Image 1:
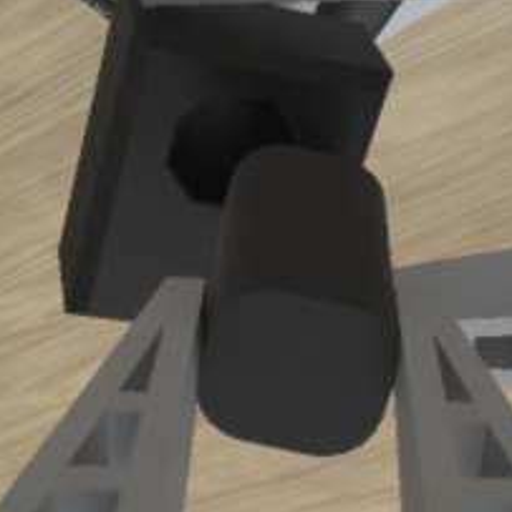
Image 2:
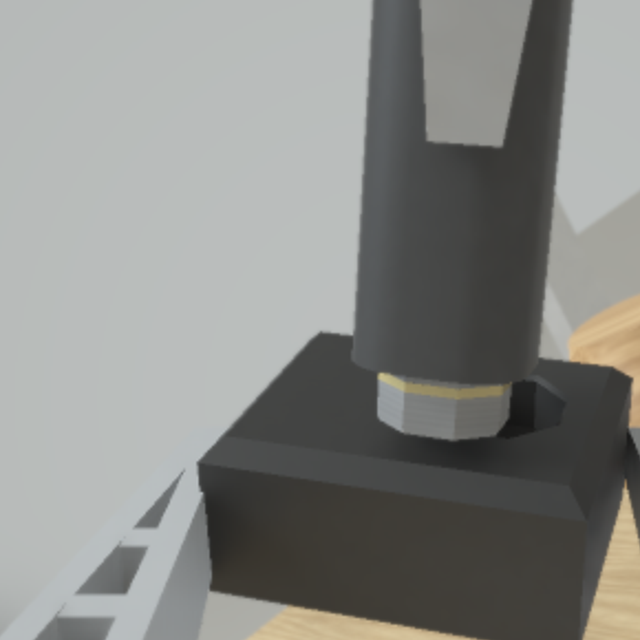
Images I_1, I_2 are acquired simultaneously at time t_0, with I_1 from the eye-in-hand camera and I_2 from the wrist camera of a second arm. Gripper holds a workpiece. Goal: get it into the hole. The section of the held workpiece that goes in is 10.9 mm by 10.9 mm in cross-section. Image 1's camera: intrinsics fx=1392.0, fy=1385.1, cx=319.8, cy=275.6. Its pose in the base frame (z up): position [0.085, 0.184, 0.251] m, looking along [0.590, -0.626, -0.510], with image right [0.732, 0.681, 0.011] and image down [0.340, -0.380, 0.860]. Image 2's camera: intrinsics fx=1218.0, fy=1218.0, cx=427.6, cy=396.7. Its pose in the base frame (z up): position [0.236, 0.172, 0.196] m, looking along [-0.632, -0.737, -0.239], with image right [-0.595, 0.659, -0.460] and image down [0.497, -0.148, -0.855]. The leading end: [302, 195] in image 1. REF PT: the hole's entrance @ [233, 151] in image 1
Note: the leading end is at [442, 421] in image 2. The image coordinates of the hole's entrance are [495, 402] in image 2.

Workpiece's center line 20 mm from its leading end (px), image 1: [300, 283]
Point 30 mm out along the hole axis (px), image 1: [288, 304]
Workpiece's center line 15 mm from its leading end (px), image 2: [455, 253]
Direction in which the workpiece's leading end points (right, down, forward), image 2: [-0.07, 0.97, 0.25]
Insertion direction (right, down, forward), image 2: [0.00, 0.89, 0.45]
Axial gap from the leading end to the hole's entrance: 0.17 cm
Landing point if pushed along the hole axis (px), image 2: [442, 438]
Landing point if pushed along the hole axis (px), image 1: [299, 188]
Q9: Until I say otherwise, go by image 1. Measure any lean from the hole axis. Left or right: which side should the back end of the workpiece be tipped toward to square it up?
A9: Right
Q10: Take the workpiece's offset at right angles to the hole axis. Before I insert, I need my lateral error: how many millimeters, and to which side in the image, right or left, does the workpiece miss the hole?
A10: 5.2 mm, right
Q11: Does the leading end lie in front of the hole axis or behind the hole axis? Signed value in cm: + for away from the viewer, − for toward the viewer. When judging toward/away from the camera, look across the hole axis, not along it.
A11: +0.71
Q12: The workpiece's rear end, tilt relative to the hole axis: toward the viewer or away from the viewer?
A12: Toward
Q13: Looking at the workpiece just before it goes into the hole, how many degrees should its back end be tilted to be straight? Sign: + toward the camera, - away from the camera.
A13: -8°
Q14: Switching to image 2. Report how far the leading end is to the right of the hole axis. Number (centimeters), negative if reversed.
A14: -0.48
